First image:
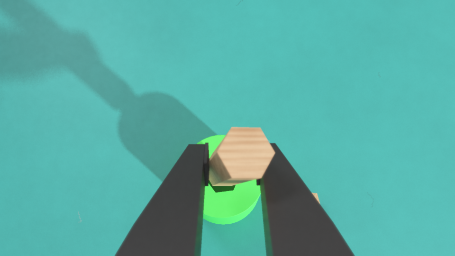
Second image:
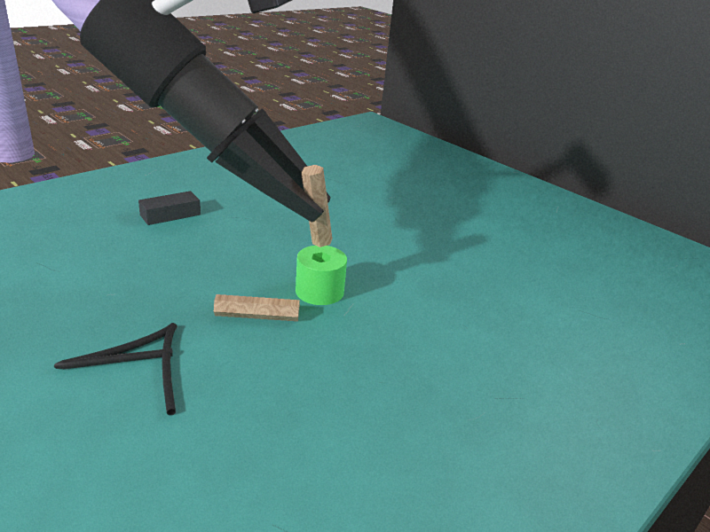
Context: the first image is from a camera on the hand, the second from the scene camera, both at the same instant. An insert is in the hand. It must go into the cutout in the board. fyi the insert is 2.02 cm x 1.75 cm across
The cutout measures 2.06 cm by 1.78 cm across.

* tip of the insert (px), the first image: [221, 169]
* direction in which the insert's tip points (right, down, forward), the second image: [0.08, 0.80, 0.60]
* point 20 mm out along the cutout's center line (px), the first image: [221, 168]
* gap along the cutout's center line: 1.8 cm
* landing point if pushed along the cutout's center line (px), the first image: [222, 176]
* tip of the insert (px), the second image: [322, 241]
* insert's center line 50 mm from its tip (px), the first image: [235, 160]
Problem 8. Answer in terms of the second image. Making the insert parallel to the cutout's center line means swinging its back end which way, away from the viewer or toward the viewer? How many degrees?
away, 5°
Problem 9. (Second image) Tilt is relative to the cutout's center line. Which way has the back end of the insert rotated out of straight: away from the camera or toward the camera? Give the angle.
Toward the camera, 5°
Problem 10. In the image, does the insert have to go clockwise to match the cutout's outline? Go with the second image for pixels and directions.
No.
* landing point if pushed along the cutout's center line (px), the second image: [321, 257]
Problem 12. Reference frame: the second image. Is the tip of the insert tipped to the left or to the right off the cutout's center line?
right
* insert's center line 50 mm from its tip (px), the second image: [316, 196]
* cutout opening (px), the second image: [321, 257]
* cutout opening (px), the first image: [222, 176]
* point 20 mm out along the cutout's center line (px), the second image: [322, 239]
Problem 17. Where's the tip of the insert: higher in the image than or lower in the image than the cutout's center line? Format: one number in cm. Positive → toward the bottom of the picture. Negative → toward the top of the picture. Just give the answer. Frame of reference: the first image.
0.0
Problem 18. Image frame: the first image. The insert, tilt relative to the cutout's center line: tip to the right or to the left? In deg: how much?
left, 7°
